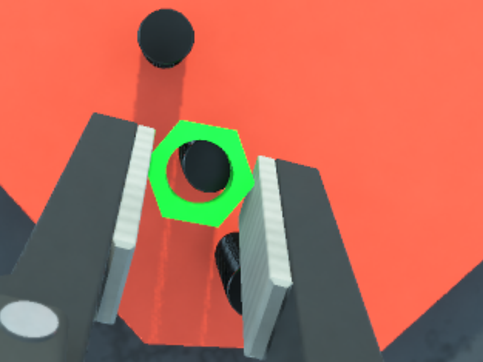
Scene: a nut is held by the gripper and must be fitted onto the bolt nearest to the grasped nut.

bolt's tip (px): [210, 164]
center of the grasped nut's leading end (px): [198, 170]
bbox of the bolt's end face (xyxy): [182, 137, 238, 192]
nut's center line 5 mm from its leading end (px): [199, 172]
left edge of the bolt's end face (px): [182, 165]
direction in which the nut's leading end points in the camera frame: [-0.04, 0.01, 1.00]

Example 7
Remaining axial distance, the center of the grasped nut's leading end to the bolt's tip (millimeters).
Unclear from nearly end-on: about 0 to 6 mm. A side view would settle it.
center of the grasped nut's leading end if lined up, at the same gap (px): [210, 165]
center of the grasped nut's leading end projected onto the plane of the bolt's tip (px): [198, 170]

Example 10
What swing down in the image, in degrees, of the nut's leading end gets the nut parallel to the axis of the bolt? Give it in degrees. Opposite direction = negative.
-2

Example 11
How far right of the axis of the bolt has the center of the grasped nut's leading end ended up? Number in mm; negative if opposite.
-1.7

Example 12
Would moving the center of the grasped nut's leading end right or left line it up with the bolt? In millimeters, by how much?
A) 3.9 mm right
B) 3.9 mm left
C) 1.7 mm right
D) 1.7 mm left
C

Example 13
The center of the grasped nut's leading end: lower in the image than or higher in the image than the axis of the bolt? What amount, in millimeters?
0.7 mm lower

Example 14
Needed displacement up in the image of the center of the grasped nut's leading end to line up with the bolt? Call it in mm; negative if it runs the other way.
0.7

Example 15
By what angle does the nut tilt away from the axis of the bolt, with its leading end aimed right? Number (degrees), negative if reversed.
1
